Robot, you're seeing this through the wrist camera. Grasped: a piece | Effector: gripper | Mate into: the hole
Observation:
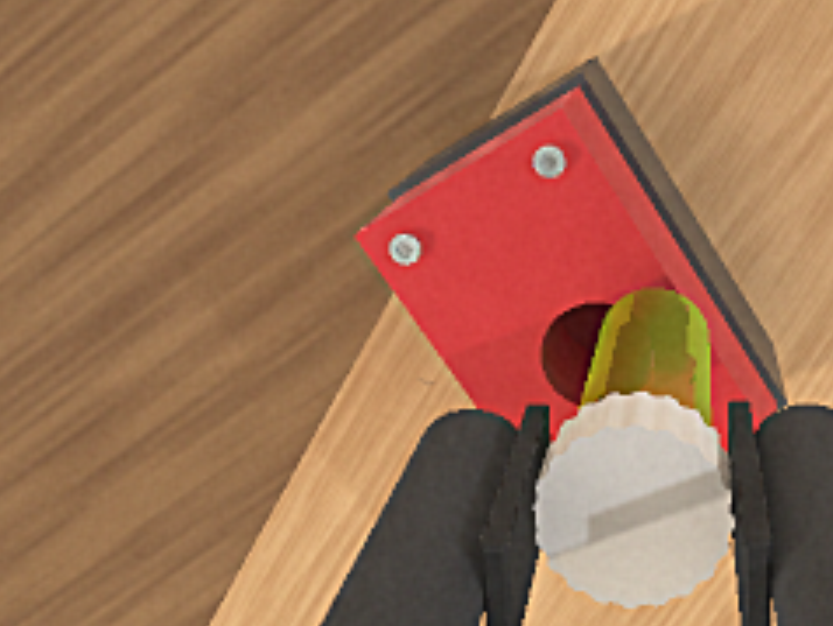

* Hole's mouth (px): (597, 356)
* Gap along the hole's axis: 1.3 mm

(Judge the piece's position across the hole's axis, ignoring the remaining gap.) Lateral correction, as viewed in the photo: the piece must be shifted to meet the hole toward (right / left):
Left

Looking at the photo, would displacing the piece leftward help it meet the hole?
Yes
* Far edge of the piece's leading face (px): (649, 382)
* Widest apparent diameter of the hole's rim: 114 px
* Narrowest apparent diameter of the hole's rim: 106 px

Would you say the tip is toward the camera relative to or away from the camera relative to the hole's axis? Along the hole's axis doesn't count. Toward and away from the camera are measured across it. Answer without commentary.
Toward

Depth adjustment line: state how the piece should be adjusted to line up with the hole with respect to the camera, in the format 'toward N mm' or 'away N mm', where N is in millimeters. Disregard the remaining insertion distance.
away 4.6 mm
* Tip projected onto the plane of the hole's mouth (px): (655, 334)
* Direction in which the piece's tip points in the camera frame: [0.02, -0.26, 0.96]
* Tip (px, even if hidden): (655, 337)
